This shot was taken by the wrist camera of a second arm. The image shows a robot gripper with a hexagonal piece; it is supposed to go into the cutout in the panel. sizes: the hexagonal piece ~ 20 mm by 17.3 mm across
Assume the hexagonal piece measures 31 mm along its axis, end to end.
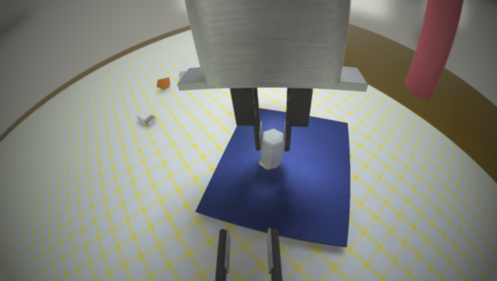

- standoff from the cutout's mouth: 1 mm

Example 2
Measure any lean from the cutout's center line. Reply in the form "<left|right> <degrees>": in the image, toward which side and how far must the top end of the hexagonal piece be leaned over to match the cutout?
left 3
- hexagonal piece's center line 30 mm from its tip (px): (273, 137)
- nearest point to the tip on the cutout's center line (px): (269, 160)
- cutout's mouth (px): (269, 160)
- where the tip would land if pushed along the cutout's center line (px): (270, 160)

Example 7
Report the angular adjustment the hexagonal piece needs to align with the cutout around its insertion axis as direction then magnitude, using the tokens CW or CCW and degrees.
CW 10

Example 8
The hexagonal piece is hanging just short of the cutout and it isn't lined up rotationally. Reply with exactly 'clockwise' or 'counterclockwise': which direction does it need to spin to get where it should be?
clockwise
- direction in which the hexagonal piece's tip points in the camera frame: [0.01, 0.68, 0.73]
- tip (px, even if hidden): (270, 160)
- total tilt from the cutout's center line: 3°
